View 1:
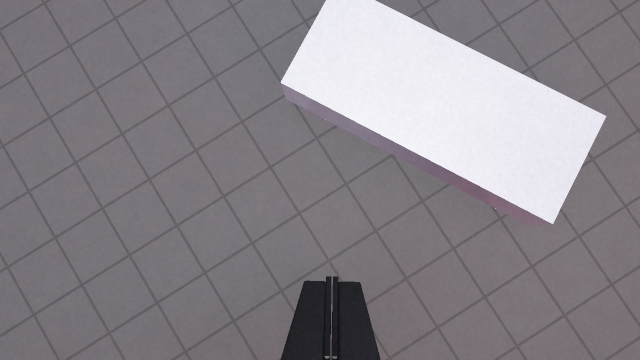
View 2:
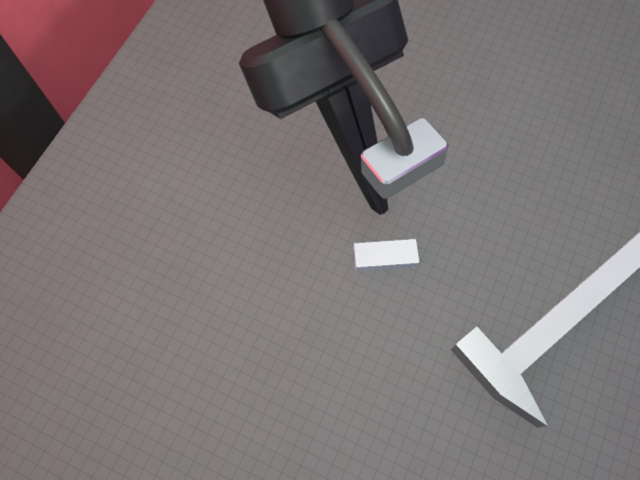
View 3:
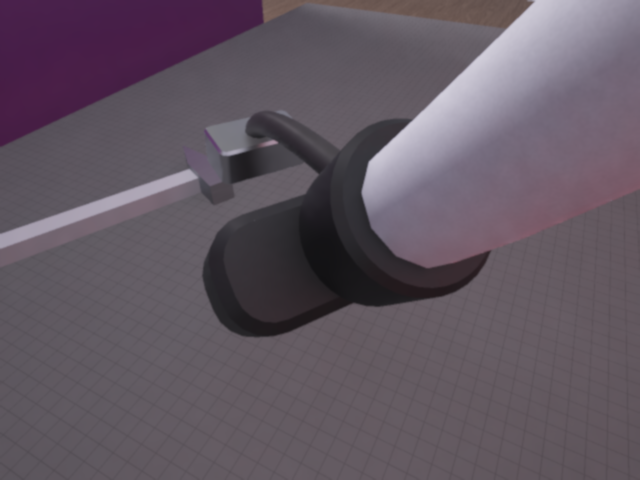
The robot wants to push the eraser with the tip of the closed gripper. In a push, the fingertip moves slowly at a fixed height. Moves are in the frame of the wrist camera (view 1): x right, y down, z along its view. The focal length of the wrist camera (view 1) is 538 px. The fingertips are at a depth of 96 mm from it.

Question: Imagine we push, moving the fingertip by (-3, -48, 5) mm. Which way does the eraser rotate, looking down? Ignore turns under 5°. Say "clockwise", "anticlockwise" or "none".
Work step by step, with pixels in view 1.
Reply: The push goes from (331, 306) to (314, 41).
In view 1, it goes mostly up.
The center of mass is at (435, 107).
The push's line passes left of the center of mass.
Pushing up, left of the center of mass, turns it clockwise.
Answer: clockwise
